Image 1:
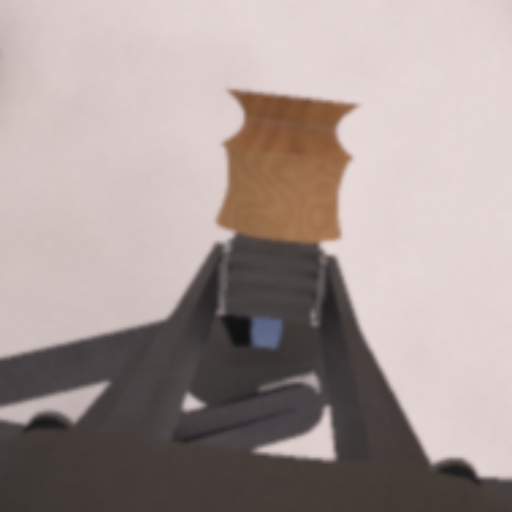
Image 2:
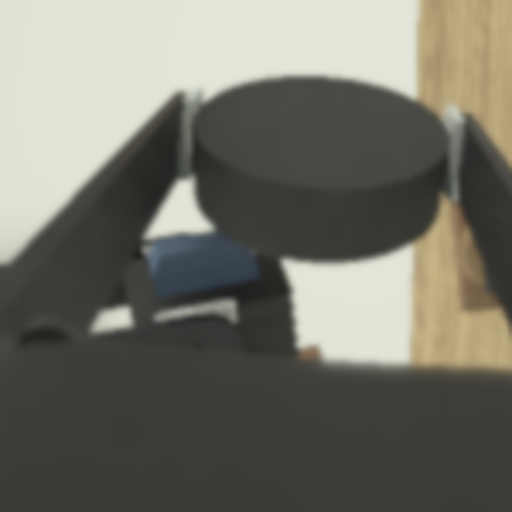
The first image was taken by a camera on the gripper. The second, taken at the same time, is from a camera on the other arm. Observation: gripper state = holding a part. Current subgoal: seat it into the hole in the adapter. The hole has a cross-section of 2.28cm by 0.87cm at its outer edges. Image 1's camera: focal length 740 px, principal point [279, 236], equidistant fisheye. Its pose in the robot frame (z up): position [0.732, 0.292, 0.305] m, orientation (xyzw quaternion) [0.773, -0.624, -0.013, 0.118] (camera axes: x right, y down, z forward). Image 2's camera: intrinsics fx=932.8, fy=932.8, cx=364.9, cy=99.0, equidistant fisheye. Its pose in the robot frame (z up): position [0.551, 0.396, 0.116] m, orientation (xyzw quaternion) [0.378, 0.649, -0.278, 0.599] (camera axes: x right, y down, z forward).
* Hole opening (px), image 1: [240, 328]
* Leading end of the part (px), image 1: [265, 336]
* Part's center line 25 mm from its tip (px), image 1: [277, 240]
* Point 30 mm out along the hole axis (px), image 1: [246, 227]
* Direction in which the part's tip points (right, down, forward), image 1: [-0.11, 0.98, 0.17]
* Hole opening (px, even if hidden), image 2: [315, 216]
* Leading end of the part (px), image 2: [198, 240]
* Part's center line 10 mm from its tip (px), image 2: [205, 279]
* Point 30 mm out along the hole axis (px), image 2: [307, 339]
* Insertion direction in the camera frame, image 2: [0.09, -0.91, -0.40]
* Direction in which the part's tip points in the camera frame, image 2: [-0.03, -0.88, -0.48]
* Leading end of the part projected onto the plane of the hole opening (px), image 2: [198, 204]
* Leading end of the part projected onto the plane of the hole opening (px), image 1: [263, 365]

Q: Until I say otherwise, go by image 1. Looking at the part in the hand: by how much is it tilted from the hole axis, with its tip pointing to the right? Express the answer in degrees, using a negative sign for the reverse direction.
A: -2.5

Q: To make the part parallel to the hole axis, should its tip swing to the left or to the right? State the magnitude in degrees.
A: 2.5 degrees right

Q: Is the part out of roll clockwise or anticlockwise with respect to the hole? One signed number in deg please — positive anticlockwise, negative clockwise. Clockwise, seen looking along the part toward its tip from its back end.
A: -17.0

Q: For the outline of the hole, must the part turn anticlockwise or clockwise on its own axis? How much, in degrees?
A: 17.0 degrees anticlockwise

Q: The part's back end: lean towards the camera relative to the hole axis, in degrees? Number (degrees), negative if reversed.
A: -7.6

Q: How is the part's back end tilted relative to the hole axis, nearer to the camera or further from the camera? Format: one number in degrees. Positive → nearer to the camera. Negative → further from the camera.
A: -7.6

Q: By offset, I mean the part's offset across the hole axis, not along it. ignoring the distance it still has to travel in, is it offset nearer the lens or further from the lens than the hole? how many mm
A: nearer the lens, 21.6 mm

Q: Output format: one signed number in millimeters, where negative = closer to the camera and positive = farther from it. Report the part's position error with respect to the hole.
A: -21.6

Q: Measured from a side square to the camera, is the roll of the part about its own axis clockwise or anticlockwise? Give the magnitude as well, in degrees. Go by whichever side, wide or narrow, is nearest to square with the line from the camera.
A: 0.0 degrees
